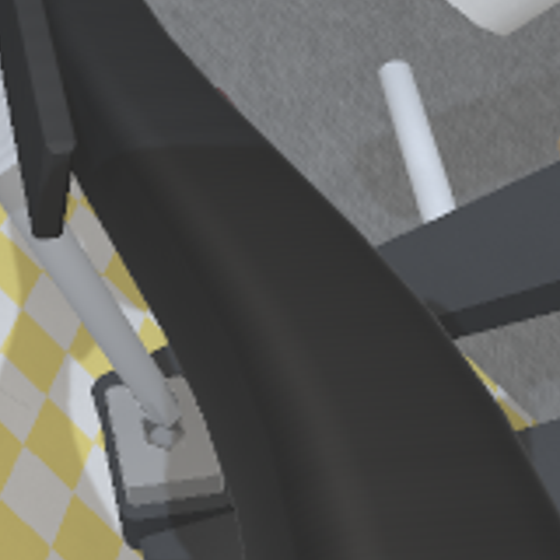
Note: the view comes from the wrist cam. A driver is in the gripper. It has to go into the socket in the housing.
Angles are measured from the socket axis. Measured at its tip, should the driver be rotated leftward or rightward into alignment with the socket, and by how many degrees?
Leftward, 13°

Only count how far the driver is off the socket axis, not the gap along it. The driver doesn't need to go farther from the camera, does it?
No, it doesn't.

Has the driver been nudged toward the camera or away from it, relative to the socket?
Away from it

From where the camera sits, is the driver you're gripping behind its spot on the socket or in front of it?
Behind

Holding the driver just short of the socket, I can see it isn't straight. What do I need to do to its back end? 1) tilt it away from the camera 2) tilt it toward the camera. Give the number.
1

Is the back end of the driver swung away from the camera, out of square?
No
